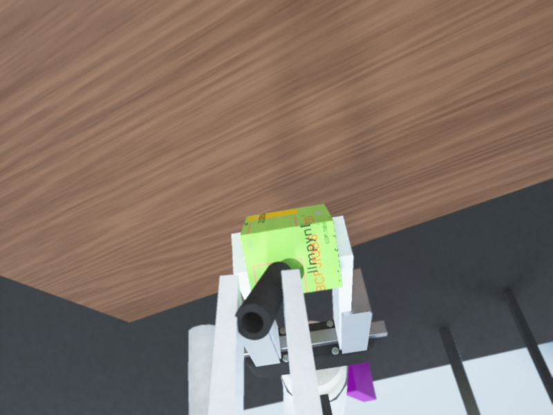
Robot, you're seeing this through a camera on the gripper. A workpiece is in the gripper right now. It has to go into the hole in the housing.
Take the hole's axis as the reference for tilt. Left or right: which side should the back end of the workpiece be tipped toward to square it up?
Right
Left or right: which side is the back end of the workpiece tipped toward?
Left
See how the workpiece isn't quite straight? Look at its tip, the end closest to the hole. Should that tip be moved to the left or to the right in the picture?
Left
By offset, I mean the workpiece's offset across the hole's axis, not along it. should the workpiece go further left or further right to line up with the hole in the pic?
further right
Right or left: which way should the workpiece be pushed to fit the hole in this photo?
It should be pushed to the right.
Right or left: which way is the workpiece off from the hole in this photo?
It's off to the left.
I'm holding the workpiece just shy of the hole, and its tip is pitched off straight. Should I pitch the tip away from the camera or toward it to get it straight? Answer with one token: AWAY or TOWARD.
TOWARD
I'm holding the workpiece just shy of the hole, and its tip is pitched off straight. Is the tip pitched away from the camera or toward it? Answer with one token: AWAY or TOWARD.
AWAY
